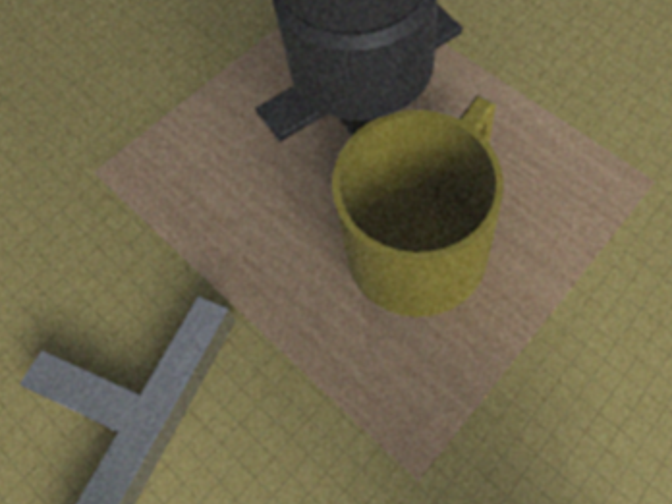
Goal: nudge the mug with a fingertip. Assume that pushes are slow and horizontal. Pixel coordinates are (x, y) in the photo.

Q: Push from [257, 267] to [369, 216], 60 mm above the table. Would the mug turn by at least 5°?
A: No.
